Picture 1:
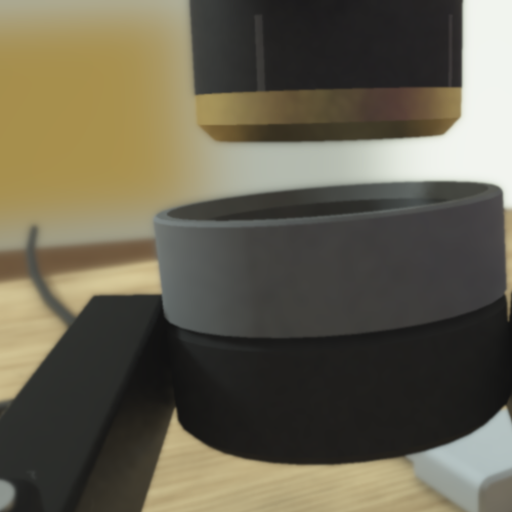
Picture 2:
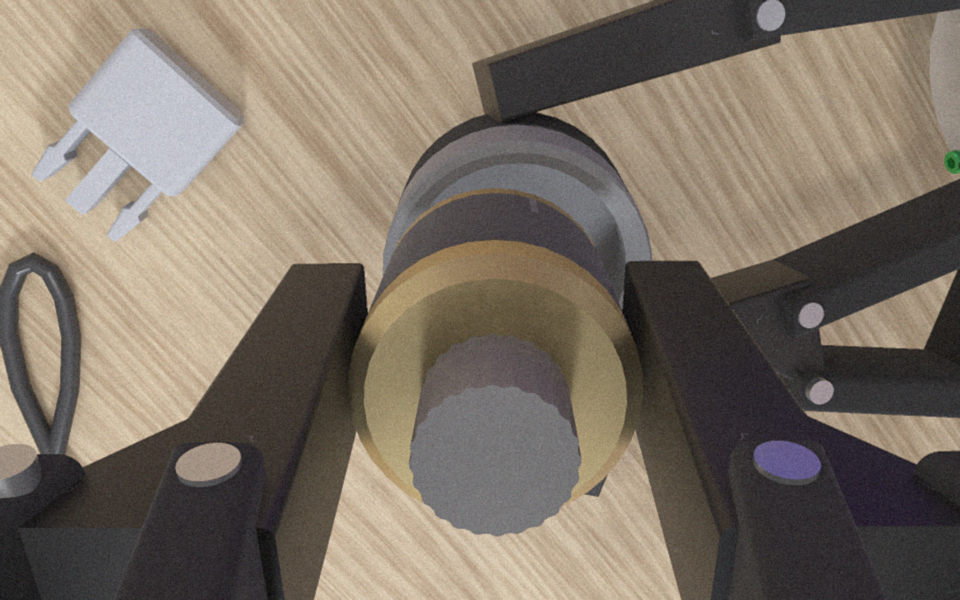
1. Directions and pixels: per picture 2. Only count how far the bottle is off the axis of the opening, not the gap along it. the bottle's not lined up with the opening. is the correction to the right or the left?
to the right
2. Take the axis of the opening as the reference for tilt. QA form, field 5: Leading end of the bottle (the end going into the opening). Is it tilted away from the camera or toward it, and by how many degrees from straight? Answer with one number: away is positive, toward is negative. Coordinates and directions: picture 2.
3°
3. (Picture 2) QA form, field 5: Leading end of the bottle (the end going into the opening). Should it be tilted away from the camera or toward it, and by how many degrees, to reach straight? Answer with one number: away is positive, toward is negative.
-3°
